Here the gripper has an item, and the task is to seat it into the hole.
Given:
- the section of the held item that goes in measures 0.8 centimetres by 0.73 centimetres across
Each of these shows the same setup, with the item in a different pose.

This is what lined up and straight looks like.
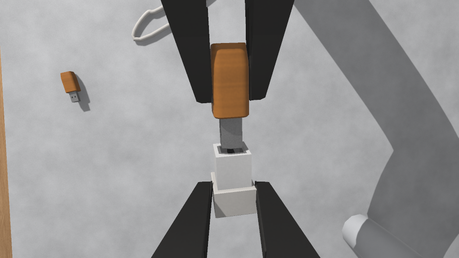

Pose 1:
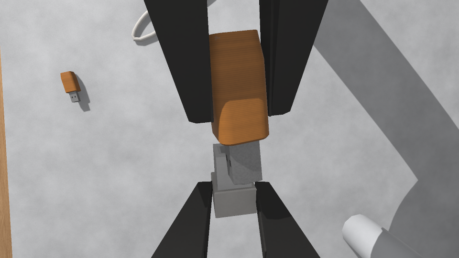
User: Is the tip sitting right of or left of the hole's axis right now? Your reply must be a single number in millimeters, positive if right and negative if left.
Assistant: 3.8

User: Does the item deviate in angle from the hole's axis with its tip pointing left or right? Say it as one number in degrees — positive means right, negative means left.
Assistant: 5

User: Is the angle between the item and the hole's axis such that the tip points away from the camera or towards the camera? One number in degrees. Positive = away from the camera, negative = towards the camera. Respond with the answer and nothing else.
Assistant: 0

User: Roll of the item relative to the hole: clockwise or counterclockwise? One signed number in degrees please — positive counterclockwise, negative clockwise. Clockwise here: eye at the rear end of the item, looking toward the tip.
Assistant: 7
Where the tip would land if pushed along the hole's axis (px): [244, 183]
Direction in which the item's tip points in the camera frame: [0.12, 0.95, 0.30]
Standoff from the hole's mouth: 2.1 mm

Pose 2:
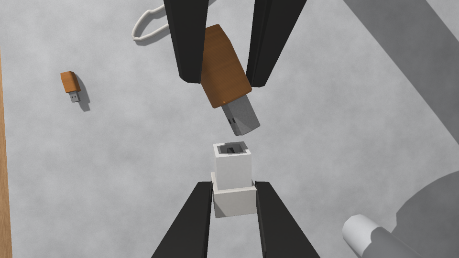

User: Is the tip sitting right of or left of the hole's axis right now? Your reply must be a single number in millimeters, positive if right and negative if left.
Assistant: 6.0

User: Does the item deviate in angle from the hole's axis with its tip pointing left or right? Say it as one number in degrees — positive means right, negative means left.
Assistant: 24

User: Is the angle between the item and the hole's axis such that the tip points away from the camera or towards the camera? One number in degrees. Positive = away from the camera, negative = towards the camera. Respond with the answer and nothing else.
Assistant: -7

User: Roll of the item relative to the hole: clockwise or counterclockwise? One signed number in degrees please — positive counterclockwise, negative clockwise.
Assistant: 20
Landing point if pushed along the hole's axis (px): [247, 151]
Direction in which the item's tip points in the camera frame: [0.43, 0.89, 0.14]
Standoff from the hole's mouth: 7.8 mm

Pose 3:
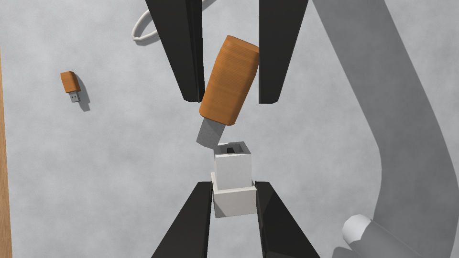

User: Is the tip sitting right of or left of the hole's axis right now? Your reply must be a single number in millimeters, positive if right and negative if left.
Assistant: -8.7

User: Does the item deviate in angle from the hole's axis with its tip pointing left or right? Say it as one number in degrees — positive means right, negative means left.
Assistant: -21

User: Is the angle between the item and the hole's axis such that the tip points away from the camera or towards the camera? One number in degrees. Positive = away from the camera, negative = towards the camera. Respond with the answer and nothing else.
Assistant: 14

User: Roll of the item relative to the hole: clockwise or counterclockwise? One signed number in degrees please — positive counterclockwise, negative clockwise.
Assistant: -9
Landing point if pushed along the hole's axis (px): [207, 152]
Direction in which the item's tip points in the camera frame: [-0.35, 0.81, 0.47]
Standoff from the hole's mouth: 4.3 mm

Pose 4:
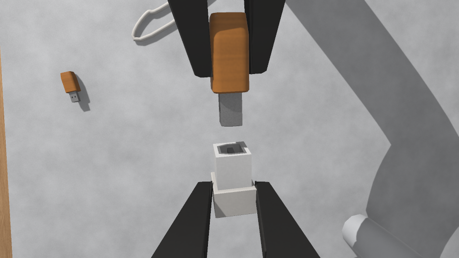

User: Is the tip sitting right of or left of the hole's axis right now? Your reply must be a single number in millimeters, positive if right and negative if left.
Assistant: 0.1

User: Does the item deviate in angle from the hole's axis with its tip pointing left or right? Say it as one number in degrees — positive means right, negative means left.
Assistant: 0

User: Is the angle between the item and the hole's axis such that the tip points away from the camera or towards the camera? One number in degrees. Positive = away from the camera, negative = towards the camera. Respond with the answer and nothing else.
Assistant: 0

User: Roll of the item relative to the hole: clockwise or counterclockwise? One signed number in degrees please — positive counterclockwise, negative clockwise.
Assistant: 0
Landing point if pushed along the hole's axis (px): [231, 148]
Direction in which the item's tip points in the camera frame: [0.03, 0.95, 0.30]
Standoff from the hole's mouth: 9.8 mm

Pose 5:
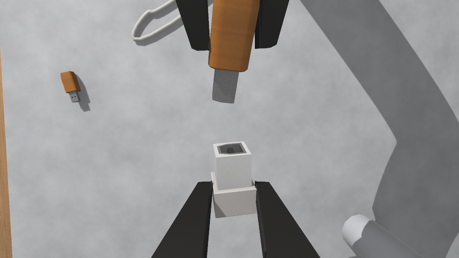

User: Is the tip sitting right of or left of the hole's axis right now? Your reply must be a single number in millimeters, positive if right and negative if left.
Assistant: -2.3

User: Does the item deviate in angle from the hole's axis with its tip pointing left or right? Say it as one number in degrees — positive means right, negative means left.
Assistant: -9

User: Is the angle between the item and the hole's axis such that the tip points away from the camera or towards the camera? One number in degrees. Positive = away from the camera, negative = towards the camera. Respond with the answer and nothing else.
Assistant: 16

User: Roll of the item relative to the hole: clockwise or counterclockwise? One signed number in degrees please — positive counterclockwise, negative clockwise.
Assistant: -4
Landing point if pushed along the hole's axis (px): [224, 149]
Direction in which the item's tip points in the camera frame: [-0.14, 0.83, 0.54]
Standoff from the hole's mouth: 19.5 mm
